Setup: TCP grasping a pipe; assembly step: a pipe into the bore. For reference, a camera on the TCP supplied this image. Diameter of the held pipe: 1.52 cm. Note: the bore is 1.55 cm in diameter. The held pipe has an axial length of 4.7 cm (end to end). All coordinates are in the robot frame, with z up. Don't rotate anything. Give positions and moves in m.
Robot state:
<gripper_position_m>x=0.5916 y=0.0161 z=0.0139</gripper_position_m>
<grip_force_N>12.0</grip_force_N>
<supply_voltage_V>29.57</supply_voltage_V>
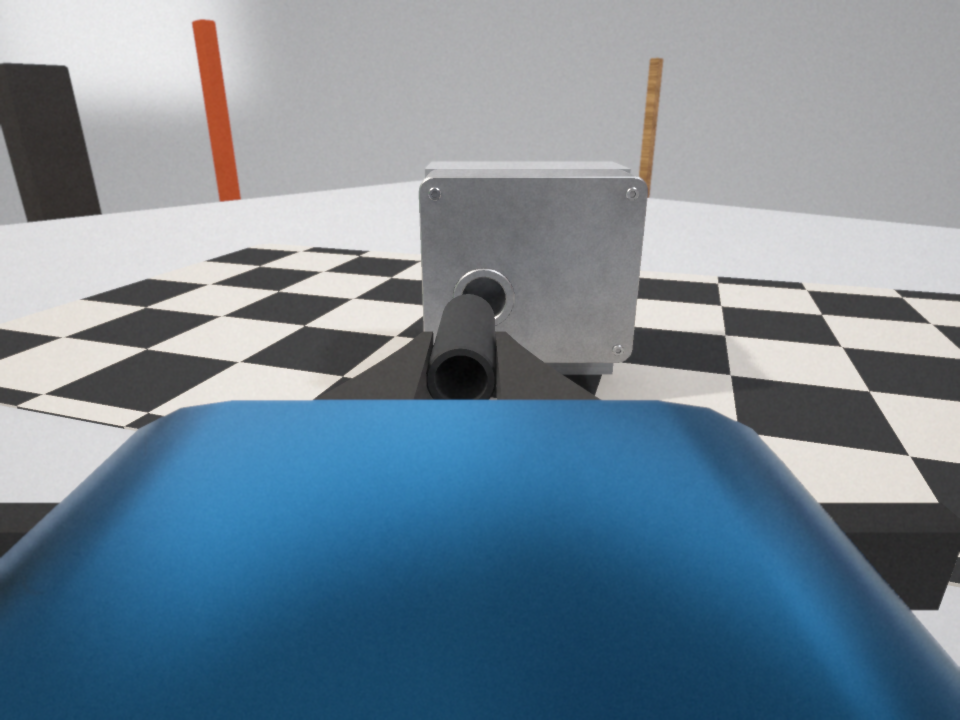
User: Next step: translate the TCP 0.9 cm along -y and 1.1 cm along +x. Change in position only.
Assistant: x=0.0110 y=-0.0090 z=0.0000
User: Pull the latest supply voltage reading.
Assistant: 29.57 V
